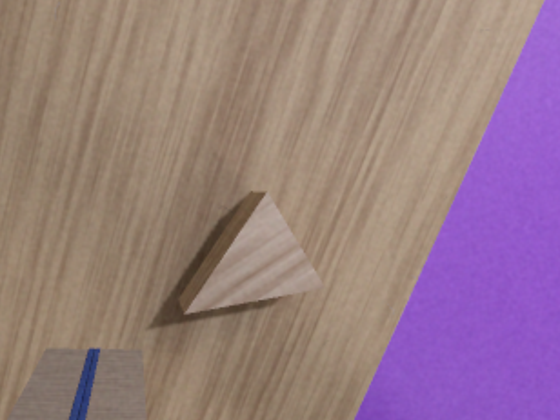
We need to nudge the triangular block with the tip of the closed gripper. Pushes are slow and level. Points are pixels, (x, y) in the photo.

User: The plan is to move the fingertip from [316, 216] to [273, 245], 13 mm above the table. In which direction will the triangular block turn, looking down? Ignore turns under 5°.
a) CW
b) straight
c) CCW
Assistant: b
